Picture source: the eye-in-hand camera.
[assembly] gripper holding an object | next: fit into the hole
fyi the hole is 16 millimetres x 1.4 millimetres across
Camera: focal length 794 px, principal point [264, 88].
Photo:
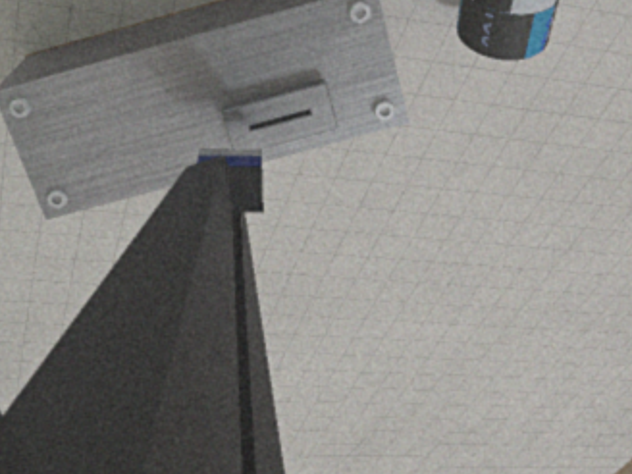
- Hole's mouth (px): [279, 120]
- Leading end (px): [230, 150]
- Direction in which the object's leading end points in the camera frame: [-0.01, -0.32, 0.95]
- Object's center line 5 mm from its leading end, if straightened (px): [229, 158]
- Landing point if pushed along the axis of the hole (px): [231, 139]
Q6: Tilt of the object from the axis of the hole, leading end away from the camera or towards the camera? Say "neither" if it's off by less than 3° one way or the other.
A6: neither
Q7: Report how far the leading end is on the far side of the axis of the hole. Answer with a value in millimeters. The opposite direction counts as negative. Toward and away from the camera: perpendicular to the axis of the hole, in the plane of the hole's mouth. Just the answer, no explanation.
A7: +5.1
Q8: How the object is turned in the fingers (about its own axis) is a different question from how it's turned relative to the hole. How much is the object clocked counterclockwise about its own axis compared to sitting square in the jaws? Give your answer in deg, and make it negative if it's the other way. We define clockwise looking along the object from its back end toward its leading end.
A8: -19
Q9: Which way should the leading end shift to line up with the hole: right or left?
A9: Right
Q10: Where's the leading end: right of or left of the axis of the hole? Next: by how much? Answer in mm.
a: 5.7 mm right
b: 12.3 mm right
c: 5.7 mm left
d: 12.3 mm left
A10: d
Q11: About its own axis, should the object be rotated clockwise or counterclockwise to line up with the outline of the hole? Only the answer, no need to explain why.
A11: Counterclockwise
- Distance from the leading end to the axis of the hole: 13.3 mm
